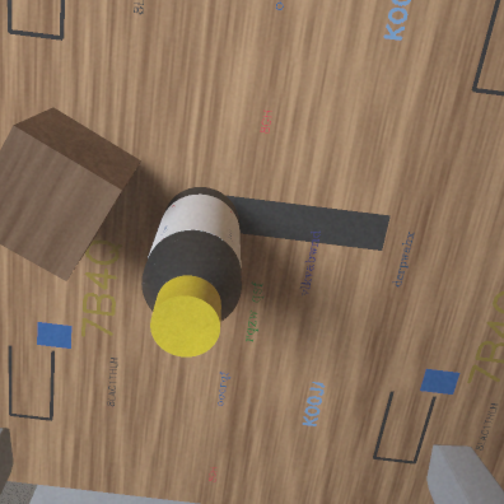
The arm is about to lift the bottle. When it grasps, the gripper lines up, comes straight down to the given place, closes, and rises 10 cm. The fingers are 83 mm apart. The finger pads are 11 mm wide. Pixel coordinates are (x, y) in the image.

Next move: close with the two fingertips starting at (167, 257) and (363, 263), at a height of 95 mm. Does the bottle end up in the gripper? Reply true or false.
false
